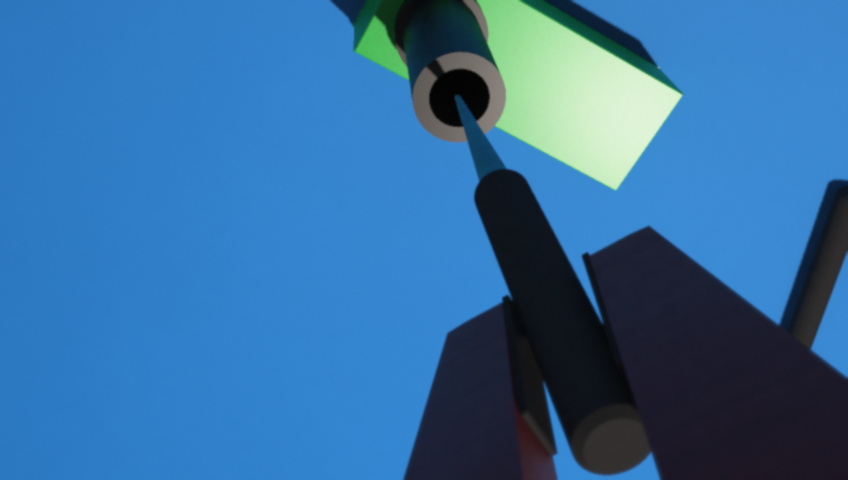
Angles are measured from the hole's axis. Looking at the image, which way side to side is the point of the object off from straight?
Left
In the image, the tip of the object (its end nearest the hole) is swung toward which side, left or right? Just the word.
left
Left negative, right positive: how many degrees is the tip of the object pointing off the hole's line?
-3°
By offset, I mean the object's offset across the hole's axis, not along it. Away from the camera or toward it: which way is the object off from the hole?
toward
